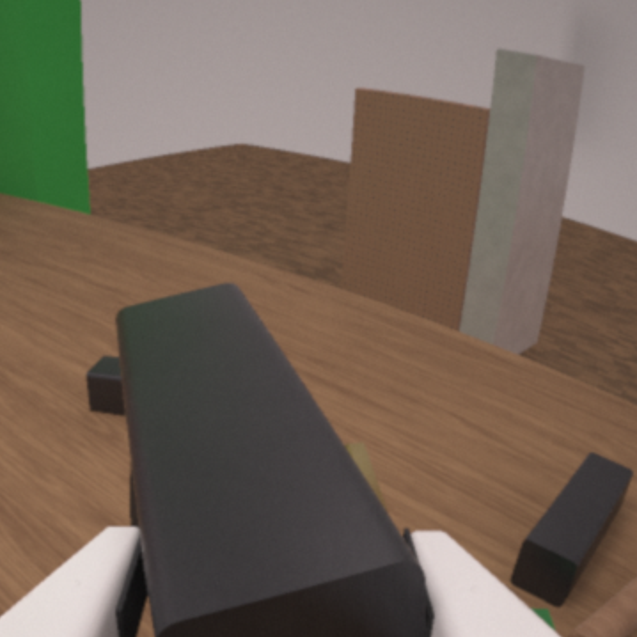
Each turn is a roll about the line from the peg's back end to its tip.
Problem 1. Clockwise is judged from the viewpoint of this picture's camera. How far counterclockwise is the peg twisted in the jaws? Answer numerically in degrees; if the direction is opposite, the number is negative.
9.1
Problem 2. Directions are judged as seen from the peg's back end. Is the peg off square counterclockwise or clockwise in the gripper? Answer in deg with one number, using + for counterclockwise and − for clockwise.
9.1
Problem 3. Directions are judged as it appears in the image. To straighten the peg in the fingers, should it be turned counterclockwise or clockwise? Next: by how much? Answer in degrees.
9.1° clockwise
